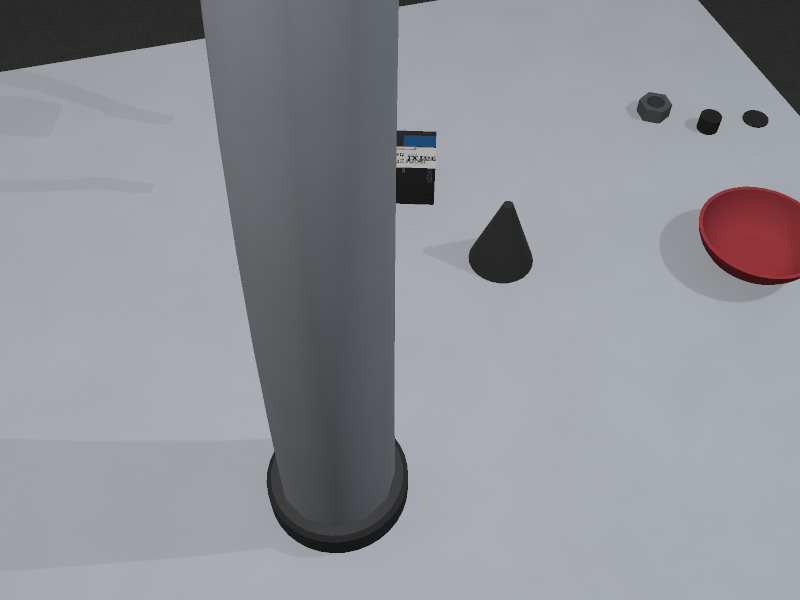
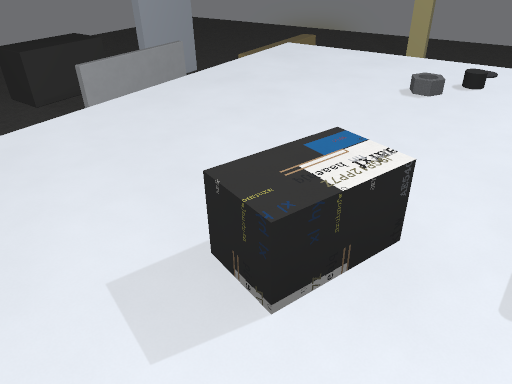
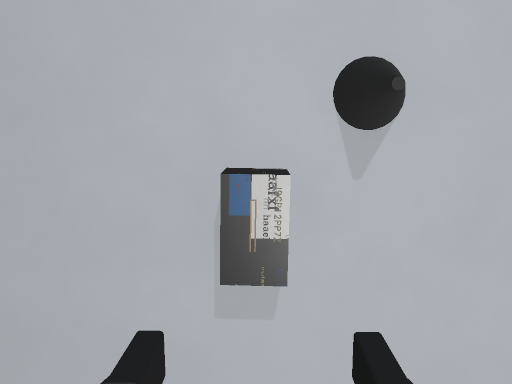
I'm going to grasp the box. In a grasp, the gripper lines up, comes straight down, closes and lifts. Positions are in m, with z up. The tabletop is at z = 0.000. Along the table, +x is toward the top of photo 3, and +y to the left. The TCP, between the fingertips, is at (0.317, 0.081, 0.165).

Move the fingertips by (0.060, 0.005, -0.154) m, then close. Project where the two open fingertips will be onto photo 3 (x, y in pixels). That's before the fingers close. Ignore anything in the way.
(208, 151) and (298, 151)

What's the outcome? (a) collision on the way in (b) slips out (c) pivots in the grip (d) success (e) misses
e

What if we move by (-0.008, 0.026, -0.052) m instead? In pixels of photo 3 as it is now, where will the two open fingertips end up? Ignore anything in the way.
(138, 308) and (272, 309)

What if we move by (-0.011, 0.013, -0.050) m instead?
(165, 315) and (299, 316)

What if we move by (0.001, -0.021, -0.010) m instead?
(228, 337) and (403, 338)

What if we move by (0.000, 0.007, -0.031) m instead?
(166, 311) and (317, 312)
